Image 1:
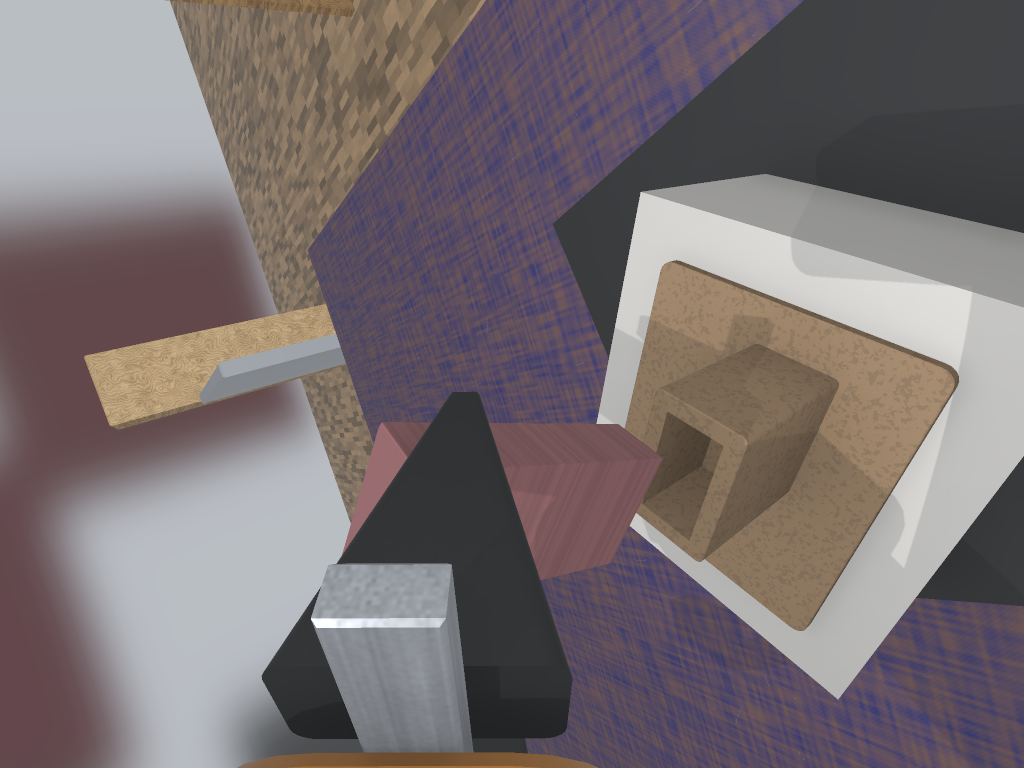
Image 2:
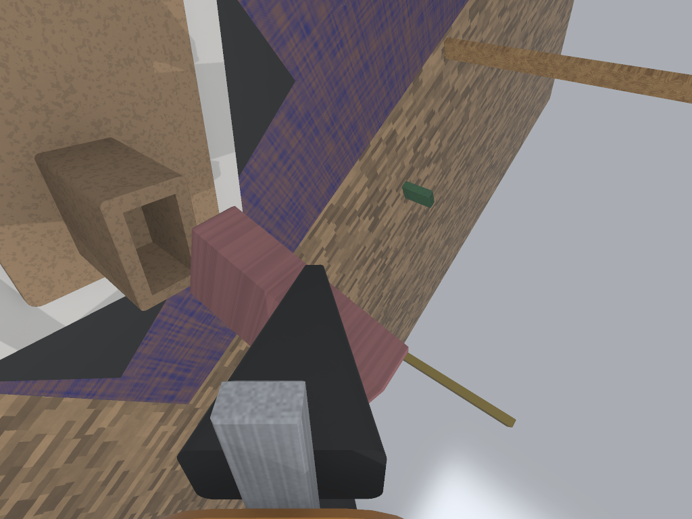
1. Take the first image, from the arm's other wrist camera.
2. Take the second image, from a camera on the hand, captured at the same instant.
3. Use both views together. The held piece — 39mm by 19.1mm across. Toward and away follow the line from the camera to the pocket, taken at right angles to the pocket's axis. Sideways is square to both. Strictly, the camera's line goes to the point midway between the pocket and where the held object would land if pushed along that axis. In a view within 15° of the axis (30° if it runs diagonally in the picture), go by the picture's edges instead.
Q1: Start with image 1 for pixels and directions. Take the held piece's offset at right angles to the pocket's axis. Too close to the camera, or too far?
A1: Too far.

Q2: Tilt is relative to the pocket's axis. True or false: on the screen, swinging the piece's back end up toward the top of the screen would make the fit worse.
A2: True

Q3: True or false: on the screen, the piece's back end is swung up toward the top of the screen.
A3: True

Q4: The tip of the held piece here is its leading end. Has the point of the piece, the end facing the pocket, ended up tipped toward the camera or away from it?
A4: Away from it

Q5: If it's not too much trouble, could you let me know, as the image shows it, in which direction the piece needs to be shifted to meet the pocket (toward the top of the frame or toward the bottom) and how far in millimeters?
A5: Toward the bottom of the frame, 5.9 mm

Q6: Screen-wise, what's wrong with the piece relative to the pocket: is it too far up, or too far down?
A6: It's too far up on the screen.

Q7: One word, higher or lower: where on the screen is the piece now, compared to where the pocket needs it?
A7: higher
